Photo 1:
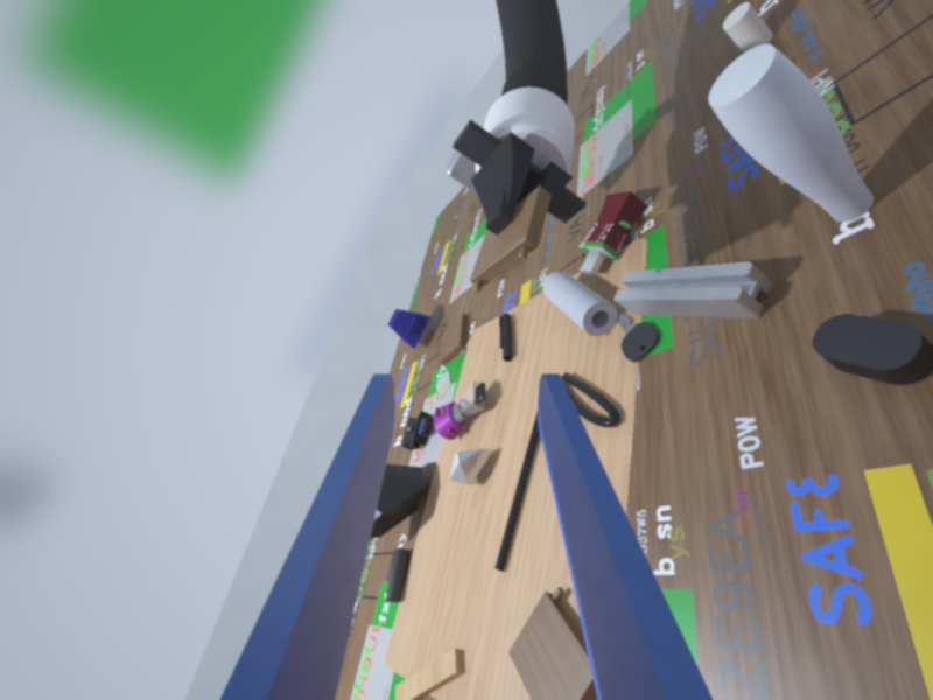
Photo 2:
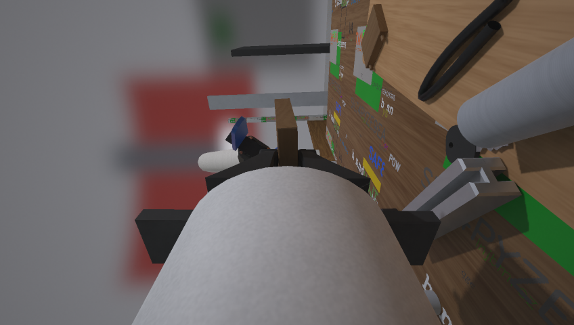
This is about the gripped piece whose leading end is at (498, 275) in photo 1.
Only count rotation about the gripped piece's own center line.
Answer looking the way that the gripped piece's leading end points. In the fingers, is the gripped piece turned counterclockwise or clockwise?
counterclockwise
